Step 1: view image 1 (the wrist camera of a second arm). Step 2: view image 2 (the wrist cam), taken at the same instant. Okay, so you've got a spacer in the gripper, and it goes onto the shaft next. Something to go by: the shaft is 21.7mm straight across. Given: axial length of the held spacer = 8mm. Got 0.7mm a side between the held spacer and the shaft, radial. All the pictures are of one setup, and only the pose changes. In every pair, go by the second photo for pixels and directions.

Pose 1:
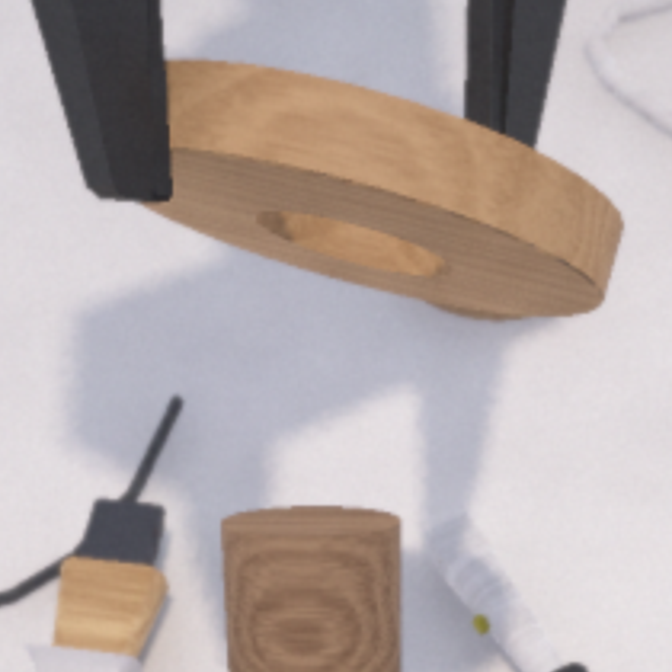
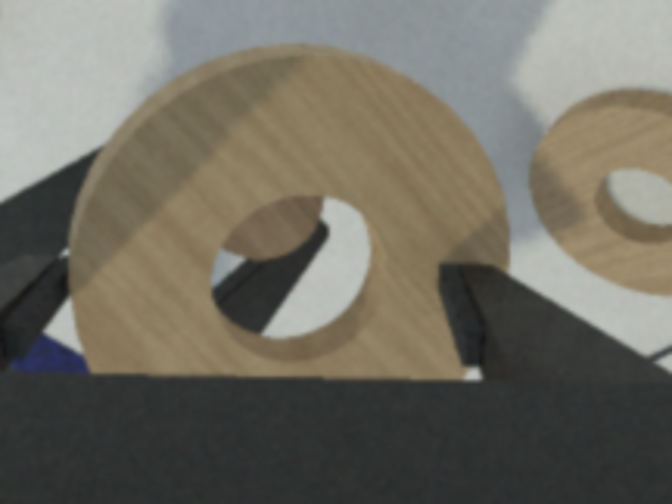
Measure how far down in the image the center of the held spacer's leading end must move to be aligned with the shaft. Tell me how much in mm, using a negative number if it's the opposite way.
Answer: -2

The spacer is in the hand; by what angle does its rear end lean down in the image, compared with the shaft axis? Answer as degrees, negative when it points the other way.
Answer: 6

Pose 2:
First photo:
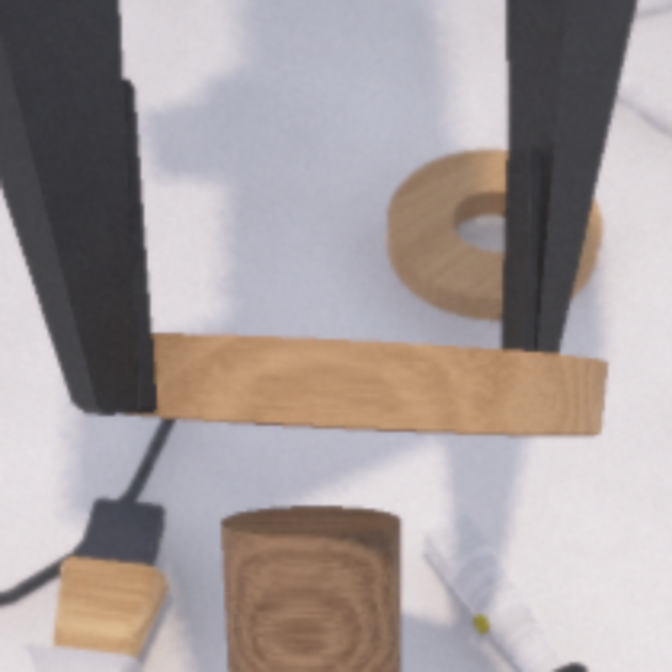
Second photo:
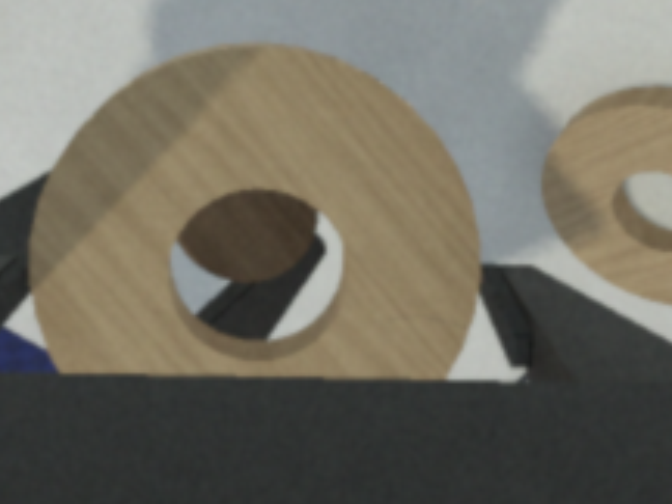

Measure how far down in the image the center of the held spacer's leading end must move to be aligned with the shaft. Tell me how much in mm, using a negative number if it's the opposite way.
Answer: -4

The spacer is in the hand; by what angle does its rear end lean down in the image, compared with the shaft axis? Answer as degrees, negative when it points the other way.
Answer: 0

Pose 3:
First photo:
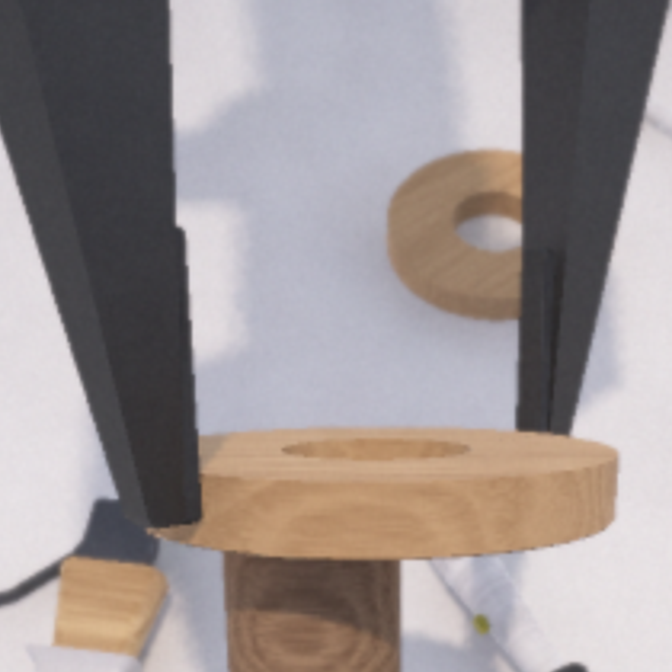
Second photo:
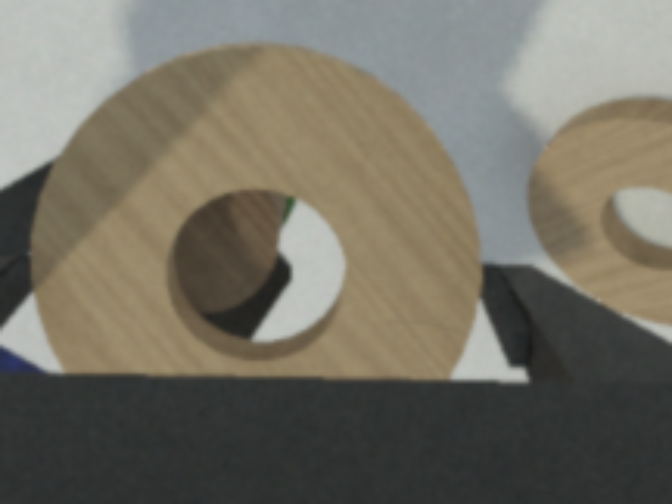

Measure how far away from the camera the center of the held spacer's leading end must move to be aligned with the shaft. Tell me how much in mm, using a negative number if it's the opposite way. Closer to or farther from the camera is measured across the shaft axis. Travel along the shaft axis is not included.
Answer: 0

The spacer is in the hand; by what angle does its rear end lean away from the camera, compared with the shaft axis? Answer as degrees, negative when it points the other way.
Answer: 0

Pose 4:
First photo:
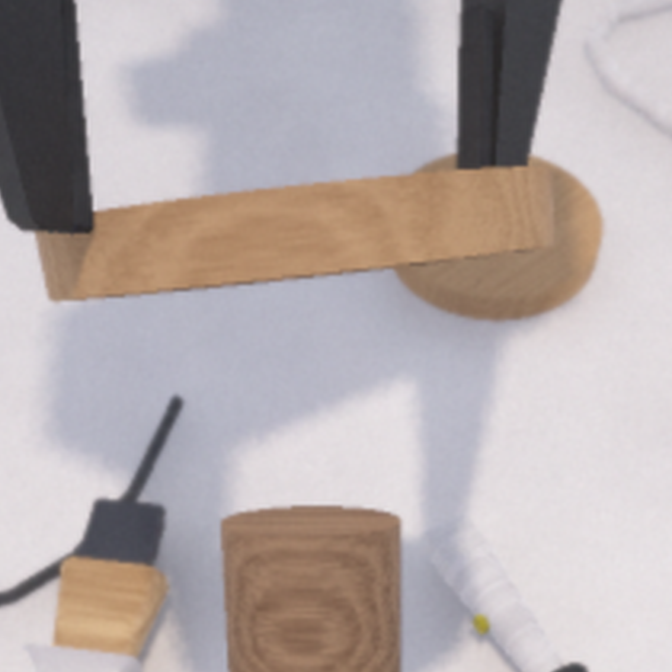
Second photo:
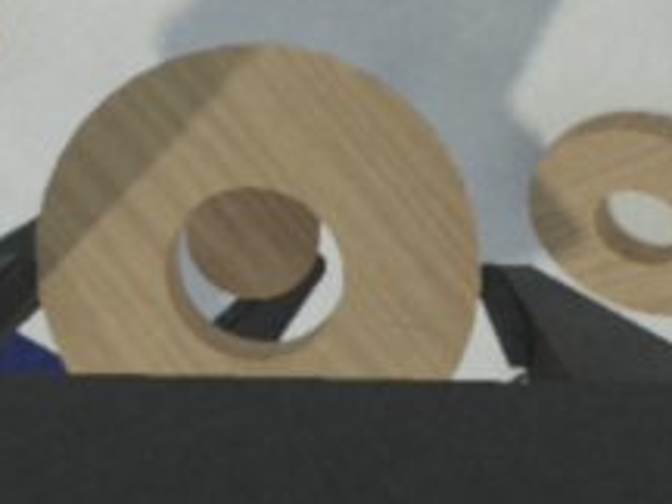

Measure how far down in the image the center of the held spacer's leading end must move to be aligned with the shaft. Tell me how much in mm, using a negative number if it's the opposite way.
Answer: 4

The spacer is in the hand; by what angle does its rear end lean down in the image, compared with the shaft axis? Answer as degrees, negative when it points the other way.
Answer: -2
